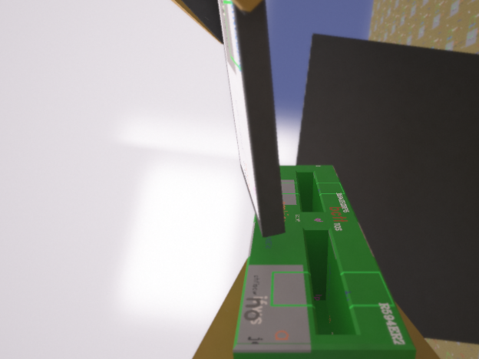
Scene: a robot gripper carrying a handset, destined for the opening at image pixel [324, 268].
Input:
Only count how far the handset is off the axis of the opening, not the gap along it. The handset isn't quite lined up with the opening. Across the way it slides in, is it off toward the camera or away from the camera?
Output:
away
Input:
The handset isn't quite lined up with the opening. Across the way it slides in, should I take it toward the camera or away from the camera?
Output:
toward
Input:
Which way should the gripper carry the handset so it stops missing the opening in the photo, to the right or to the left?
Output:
It should carry it to the right.
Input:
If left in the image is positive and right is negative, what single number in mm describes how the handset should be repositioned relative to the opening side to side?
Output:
-22.5 mm
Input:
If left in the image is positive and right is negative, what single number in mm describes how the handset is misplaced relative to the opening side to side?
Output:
+22.5 mm
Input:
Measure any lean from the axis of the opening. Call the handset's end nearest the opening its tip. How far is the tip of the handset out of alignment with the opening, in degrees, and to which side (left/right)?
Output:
4 degrees, right
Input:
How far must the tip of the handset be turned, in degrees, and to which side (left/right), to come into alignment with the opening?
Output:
4 degrees, left
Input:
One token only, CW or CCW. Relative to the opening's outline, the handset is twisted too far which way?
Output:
CCW
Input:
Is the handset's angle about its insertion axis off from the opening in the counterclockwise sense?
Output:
Yes.
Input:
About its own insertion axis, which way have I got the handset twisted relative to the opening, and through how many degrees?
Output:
Counterclockwise, through 14 degrees.
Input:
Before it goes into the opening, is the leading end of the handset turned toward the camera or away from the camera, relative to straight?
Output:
away
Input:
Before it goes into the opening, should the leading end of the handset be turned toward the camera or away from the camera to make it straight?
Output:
toward
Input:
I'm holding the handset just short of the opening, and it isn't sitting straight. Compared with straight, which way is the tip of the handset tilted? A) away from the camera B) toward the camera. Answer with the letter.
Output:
A
